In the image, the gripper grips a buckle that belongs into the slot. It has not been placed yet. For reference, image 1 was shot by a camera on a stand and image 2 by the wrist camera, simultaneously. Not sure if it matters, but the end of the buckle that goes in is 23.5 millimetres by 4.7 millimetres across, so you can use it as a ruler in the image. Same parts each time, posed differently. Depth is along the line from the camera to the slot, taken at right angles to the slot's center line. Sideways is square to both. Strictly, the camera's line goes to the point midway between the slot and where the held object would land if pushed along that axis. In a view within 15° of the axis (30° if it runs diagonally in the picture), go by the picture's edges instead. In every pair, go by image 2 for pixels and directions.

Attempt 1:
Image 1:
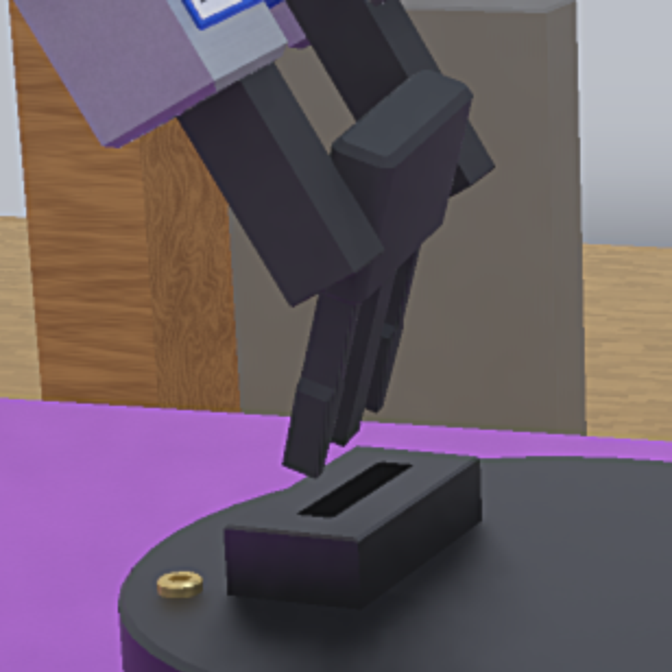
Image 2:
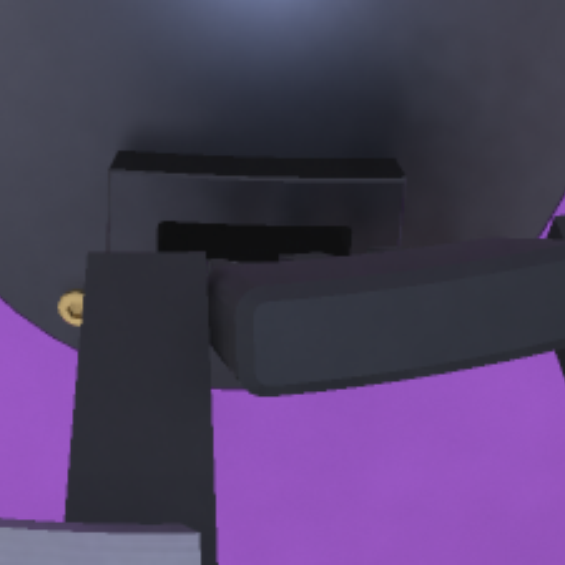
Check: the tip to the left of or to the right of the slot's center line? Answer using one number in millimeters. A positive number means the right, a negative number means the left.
5
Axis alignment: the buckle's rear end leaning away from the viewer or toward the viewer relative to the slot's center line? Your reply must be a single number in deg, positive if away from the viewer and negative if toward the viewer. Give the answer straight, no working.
-18.3

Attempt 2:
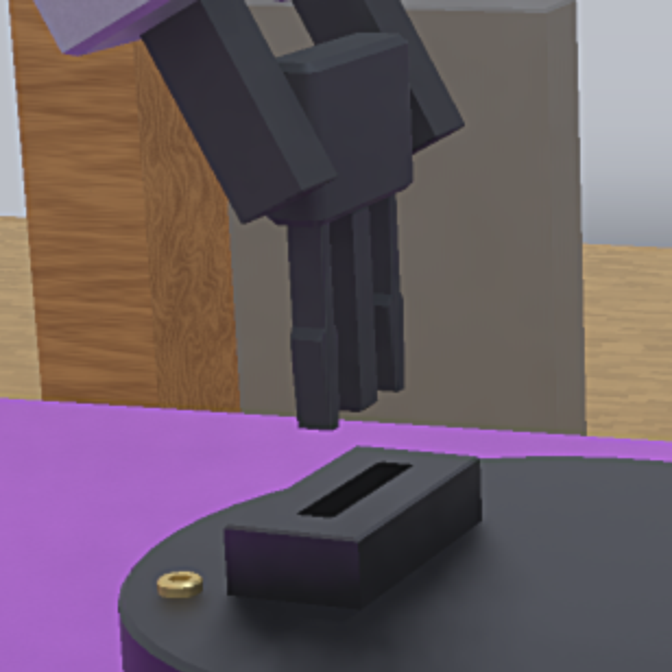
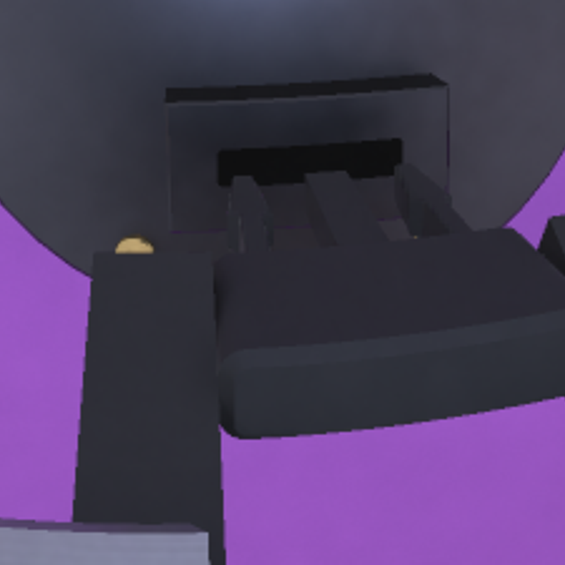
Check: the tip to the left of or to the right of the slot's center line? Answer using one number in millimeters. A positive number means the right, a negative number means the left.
0
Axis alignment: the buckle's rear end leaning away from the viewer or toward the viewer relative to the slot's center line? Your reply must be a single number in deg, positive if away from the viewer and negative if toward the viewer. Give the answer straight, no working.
0.0

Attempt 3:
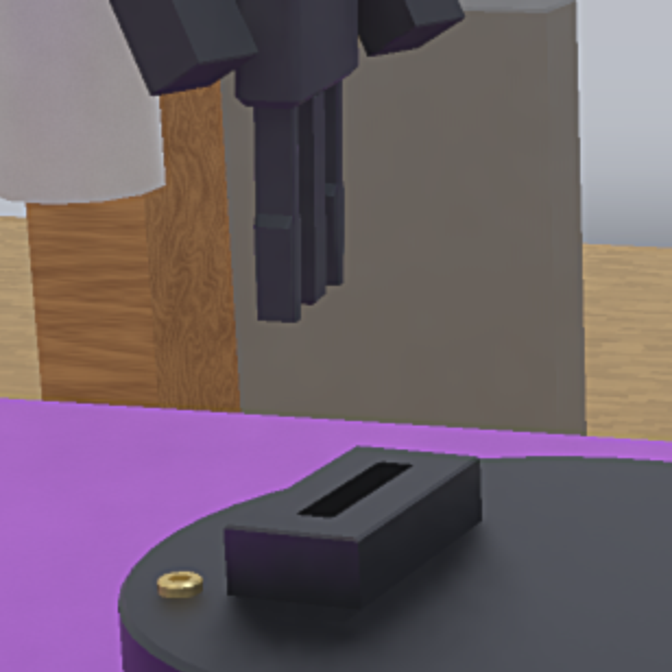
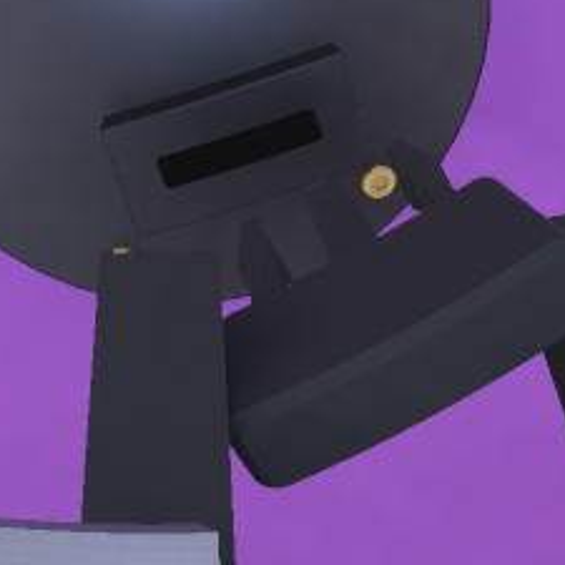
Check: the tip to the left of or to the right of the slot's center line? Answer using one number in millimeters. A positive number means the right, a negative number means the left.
9
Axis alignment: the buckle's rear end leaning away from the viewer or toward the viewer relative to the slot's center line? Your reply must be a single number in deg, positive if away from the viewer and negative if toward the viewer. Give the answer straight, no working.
-2.5

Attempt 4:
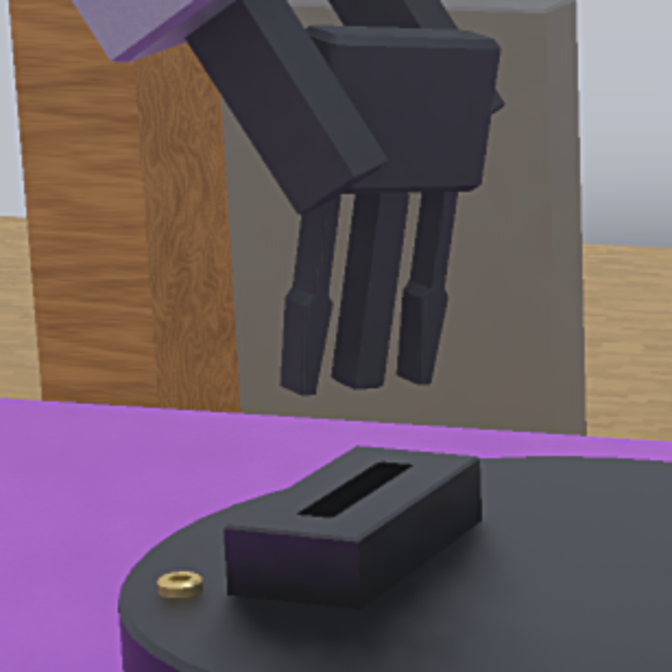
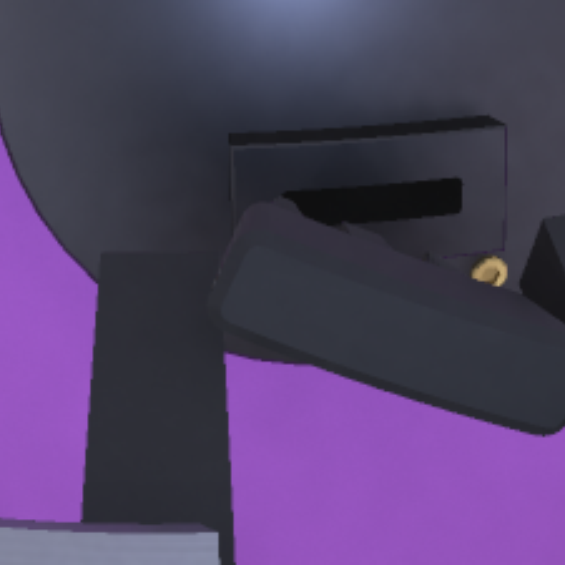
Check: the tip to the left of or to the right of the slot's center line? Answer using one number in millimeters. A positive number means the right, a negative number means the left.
-5
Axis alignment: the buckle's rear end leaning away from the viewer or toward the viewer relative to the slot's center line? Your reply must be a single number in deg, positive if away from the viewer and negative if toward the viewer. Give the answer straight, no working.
-10.0

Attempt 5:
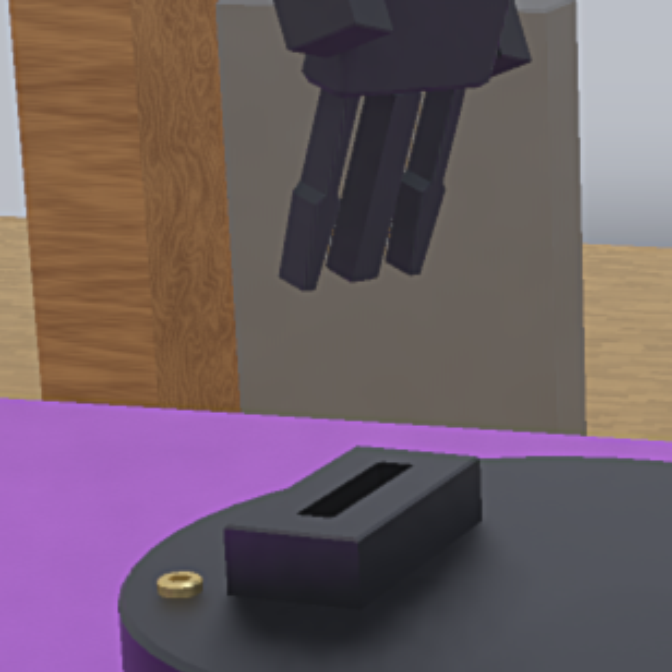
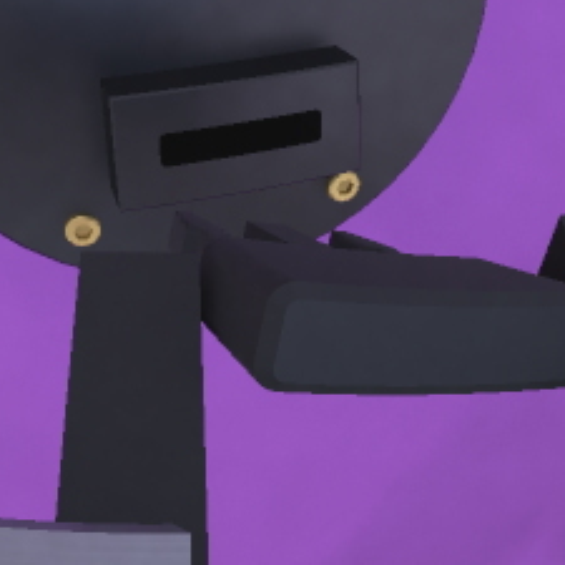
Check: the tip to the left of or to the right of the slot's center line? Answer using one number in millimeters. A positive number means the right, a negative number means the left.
-6
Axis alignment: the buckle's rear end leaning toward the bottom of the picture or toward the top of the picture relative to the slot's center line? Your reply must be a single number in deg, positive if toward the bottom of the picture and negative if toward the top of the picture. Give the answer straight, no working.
-17.3
